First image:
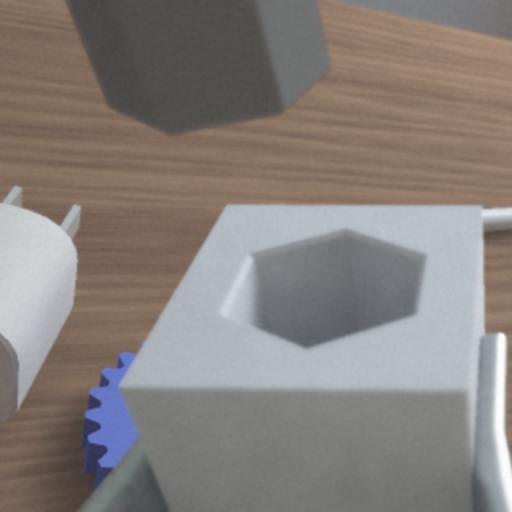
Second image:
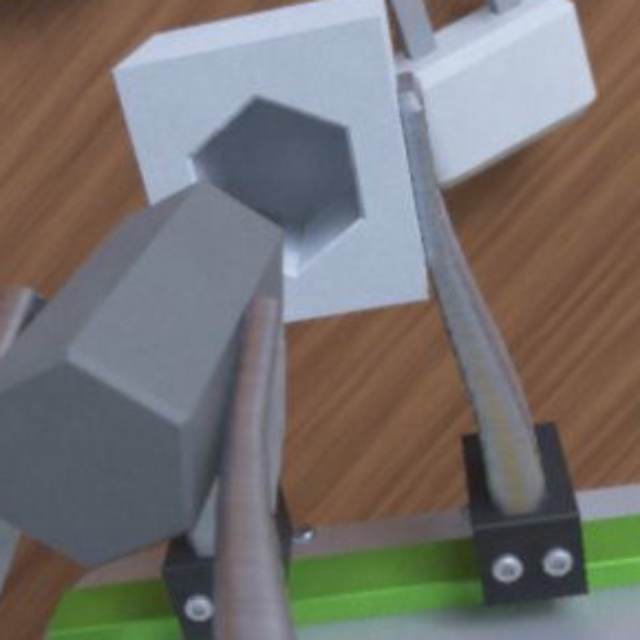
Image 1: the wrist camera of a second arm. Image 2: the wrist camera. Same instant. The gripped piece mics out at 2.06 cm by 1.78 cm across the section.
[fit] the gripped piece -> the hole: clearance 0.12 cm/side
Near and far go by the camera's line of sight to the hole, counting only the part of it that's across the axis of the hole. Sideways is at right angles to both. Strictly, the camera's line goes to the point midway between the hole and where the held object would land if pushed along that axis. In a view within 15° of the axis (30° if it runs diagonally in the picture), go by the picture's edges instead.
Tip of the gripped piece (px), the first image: (224, 94)
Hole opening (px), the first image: (328, 282)
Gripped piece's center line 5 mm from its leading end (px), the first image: (207, 38)
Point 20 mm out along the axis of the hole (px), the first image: (297, 106)
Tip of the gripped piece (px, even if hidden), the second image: (206, 266)
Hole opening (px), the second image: (276, 189)
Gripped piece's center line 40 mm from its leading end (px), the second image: (92, 446)
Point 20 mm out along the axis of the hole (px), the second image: (259, 240)
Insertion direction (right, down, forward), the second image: [0.06, -0.46, 0.88]
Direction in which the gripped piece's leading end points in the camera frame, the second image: [0.14, -0.47, 0.87]
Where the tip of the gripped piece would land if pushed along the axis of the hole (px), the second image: (231, 207)
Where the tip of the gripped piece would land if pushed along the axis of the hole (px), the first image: (269, 288)
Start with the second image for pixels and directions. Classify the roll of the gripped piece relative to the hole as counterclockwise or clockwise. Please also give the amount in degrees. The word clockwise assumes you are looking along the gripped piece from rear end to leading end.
Clockwise, 13°
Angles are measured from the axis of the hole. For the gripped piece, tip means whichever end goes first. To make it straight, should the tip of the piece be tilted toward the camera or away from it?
The tip should be tilted 2° away from the camera.
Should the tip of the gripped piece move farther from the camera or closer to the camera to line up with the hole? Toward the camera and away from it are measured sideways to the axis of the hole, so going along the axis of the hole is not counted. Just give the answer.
Closer
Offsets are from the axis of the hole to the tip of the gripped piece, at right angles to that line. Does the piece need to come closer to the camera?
Yes.
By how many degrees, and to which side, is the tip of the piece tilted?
4° to the right
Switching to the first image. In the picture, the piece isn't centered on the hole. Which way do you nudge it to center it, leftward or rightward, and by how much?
Rightward, 6.4 mm
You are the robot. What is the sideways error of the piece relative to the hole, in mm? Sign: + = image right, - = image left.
-6.4 mm
